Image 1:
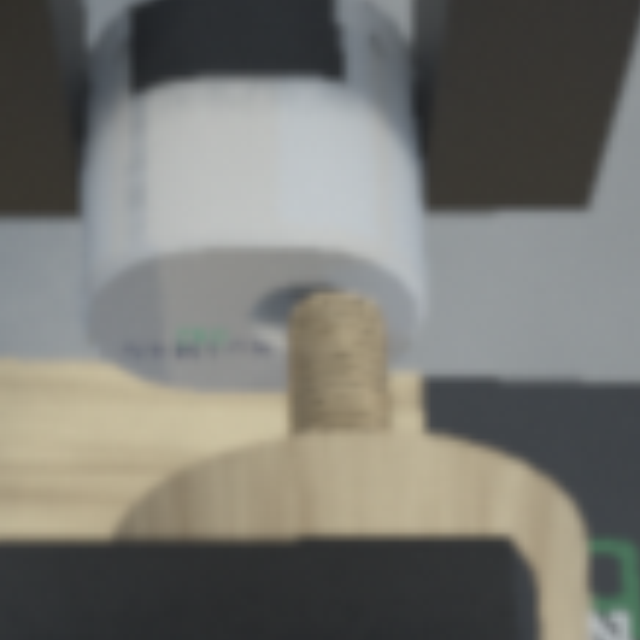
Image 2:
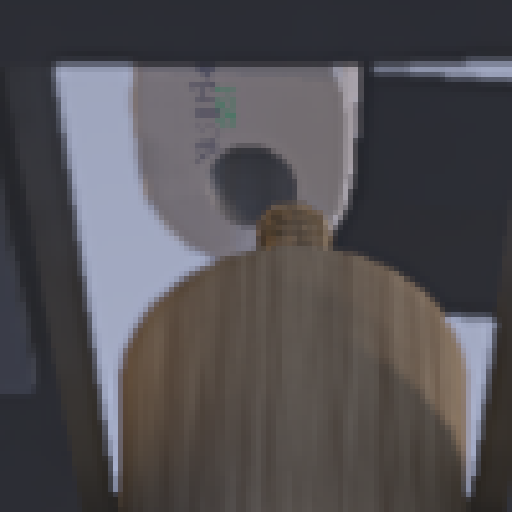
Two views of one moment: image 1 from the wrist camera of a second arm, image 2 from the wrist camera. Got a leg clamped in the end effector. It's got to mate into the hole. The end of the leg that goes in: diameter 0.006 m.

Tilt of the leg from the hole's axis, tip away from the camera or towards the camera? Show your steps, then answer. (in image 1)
If it were straight, the leg would be seen about 56° from end-on
It's seen about 52° from end-on
Its rear end leans 56 - 52 = 4° towards the camera, so its tip points away from the camera
Final answer: Away
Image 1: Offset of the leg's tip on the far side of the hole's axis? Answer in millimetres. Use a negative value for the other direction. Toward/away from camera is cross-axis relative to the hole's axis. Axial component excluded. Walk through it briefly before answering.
Image 1: tip at (336, 321), hole at (306, 318)
Image 2: tip at (292, 233), hole at (252, 188)
Let g be the gap along the axis, d the offset away from image 1's camera, and s the offset to the right in image 1
s ≈ 1.8 mm
In image 1 it looks 0.3 mm out along the axis: 0.83 g + 0.56 d - 0.01 s = 0.3
In image 2 it looks 3.5 mm across the axis (right is positive): -0.99 d + 0.17 s = 3.5
Solving: g = 2.6 mm, d = -3.2 mm
Final answer: -3.2
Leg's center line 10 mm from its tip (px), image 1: (340, 464)
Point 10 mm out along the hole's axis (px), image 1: (310, 461)
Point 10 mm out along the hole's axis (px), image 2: (242, 286)
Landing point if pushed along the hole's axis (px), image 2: (294, 208)
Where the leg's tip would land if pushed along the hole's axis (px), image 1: (334, 285)
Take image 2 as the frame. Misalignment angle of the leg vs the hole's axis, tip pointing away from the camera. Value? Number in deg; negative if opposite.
0
